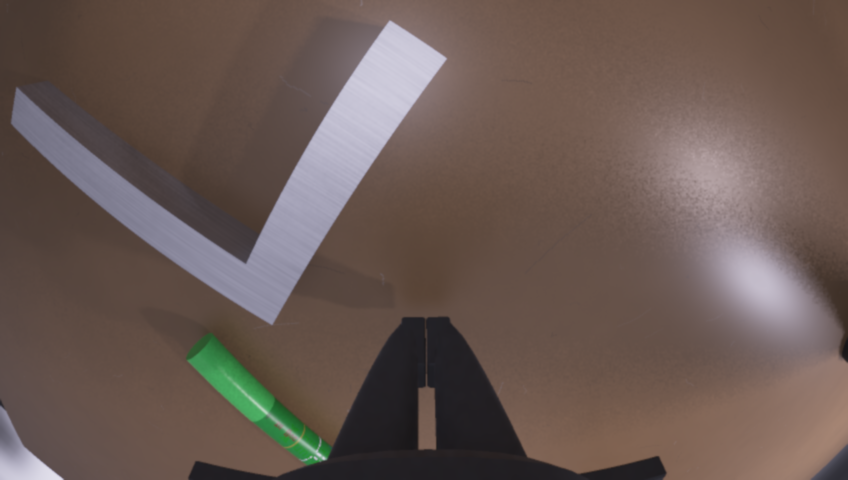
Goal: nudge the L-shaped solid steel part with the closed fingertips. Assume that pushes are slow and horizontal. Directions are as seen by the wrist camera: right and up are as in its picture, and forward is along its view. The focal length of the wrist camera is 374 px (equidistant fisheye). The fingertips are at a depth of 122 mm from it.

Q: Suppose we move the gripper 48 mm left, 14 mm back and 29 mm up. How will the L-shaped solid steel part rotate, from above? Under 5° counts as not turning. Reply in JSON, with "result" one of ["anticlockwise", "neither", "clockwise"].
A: {"result": "neither"}

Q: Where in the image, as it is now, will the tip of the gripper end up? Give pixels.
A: (269, 242)
